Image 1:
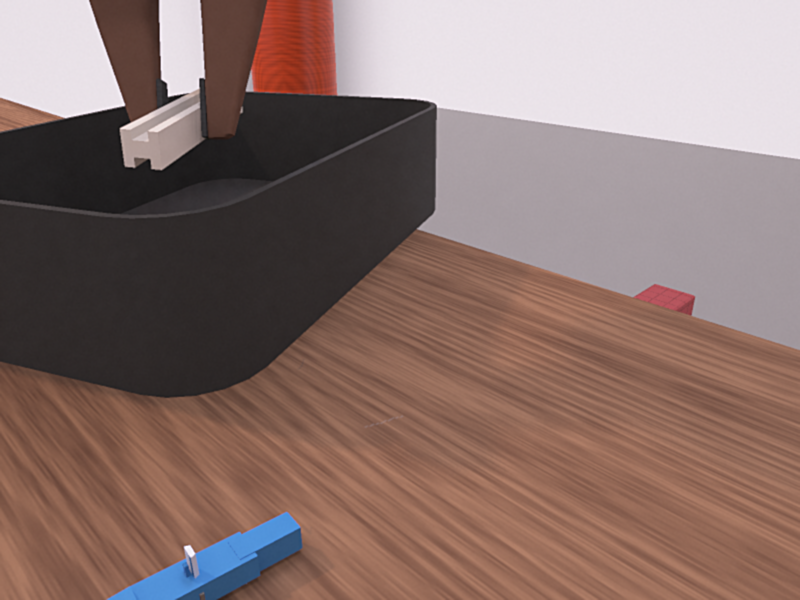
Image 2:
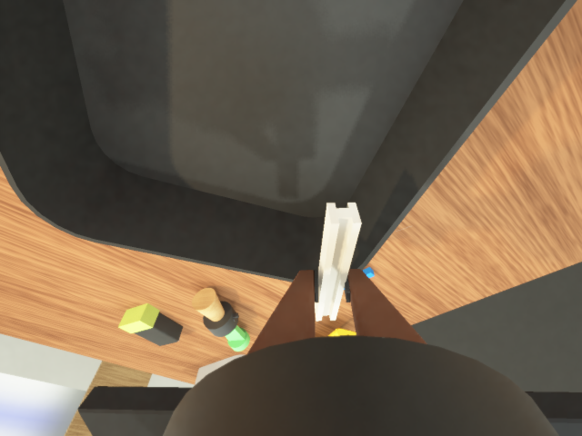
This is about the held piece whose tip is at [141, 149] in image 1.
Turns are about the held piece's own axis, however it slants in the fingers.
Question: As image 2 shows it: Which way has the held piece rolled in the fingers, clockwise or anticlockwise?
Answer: Anticlockwise
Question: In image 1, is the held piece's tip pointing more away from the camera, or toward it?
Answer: Toward
